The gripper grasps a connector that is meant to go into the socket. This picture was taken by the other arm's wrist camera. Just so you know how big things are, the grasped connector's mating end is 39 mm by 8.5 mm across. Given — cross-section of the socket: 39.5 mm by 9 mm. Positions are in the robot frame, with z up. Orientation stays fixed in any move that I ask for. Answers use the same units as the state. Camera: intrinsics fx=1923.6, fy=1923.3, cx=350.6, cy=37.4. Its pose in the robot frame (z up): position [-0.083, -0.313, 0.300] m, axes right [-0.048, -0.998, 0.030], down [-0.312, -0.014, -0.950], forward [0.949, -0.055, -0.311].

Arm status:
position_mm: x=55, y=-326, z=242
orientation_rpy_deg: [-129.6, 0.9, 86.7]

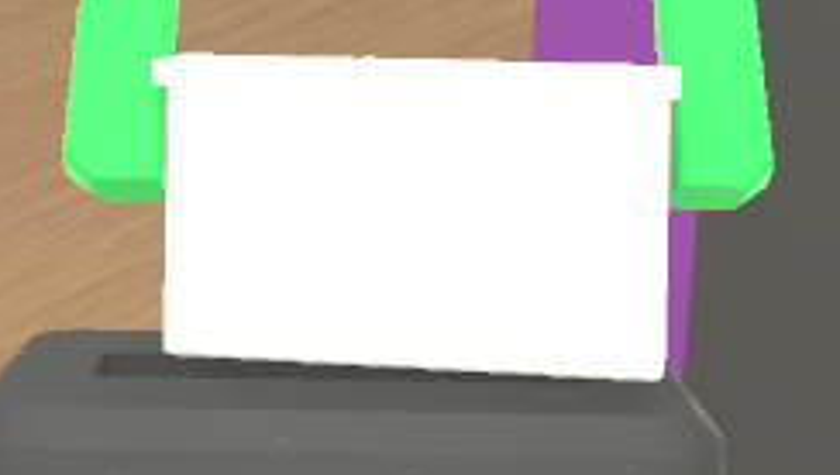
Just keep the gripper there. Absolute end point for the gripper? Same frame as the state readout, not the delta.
x=55, y=-326, z=242
